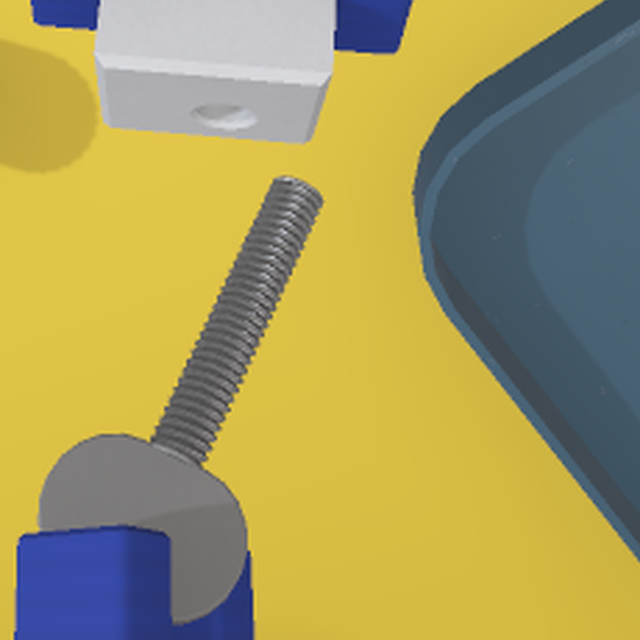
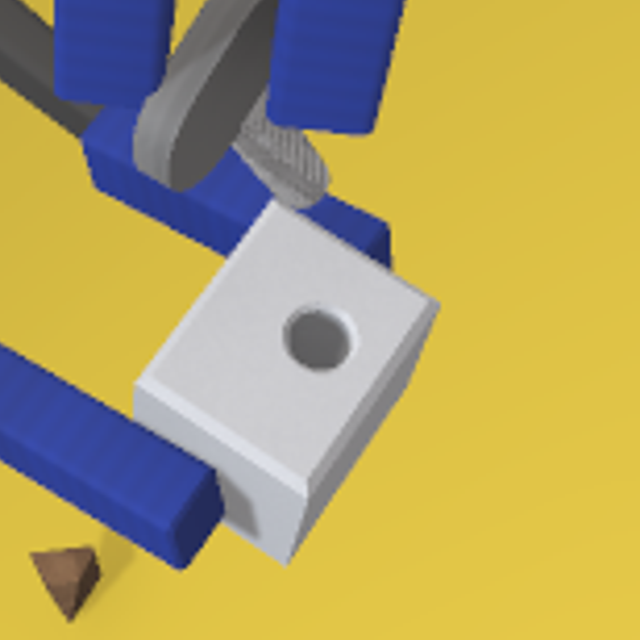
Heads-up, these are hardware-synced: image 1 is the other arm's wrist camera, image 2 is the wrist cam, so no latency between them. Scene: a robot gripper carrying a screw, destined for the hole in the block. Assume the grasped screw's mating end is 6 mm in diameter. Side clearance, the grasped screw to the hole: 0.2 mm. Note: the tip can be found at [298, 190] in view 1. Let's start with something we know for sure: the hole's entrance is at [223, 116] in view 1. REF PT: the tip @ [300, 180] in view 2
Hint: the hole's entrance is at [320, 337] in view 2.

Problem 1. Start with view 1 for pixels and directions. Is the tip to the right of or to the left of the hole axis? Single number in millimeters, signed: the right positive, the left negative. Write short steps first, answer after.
Tip at [298, 190], hole at [223, 116]
Gap along the axis ≈ 11.0 mm
Pushed straight in, it lands at [303, 93]
Its miss has a component of 78.2 px to the right
Scale that way ≈ 8.98 px/mm
Offset = 78.2 / 8.98 = 8.7 mm
=> +8.7
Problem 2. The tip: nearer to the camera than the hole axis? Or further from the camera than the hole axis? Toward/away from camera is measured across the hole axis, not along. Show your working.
View 1: tip at [298, 190], hole at [223, 116]
View 2: tip at [300, 180], hole at [320, 337]
Let g be the gap along the axis, d the offset away from view 1's camera, and s the offset to the right in view 1
s ≈ 8.7 mm
In view 1 it looks 7.1 mm out along the axis: 0.93 g + 0.36 d - 0.01 s = 7.1
In view 2 it looks -6.1 mm across the axis (right is positive): 0.96 d + 0.26 s = -6.1
Solving: g = 11.1 mm, d = -8.7 mm
=> Nearer
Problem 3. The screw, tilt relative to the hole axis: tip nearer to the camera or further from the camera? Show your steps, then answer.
If it were straight, the screw would be seen about 72° from end-on
It's seen about 66° from end-on
Its tail end leans 72 - 66 = 6° nearer to the camera, so its tip points further from the camera
=> Further
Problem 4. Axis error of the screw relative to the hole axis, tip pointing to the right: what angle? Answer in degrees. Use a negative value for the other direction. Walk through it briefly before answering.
Tip at [298, 190]
30 mm back along its center line: [175, 455]
If it were straight, that would be at [282, 490]
The difference has a component of 108.9 px to the left
At about 10.55 px/mm, that's 108.9 / 10.55 = 10.3 mm
Its tail end leans asin(10.3 / 30) = 20° that way, so its tip points to the right
=> +20
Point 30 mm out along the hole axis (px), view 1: [203, 381]
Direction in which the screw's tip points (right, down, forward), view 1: [0.42, -0.79, 0.44]
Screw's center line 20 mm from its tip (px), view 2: [261, 128]
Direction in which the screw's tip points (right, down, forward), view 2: [0.22, 0.24, 0.94]
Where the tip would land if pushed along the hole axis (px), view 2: [290, 229]
